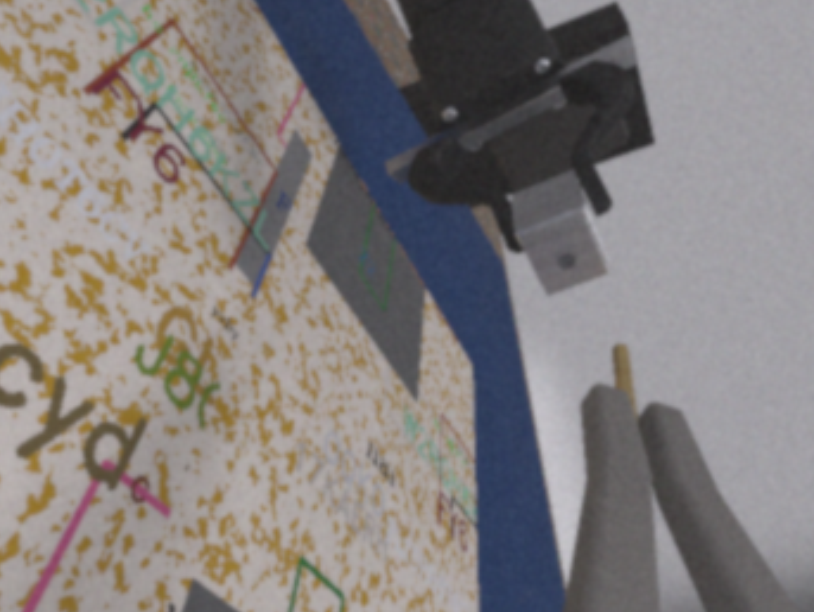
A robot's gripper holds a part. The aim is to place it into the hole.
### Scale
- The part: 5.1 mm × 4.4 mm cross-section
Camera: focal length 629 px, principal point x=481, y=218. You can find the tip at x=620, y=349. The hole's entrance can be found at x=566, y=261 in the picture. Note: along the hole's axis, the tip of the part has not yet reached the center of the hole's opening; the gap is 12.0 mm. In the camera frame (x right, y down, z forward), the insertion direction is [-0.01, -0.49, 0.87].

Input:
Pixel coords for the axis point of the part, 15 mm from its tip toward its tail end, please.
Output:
x=624, y=383
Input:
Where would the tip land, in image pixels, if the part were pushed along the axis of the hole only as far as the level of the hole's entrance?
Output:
x=612, y=323
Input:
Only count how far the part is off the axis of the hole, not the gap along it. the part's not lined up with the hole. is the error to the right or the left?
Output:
to the right
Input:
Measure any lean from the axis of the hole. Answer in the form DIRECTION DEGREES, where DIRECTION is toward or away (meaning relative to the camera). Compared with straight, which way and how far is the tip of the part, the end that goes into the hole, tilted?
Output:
away 7.1
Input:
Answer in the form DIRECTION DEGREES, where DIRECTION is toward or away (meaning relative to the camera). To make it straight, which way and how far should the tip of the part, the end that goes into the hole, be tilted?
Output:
toward 7.1
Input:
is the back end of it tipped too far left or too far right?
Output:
left
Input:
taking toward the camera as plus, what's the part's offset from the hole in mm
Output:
-25.9 mm
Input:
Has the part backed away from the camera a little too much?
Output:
Yes
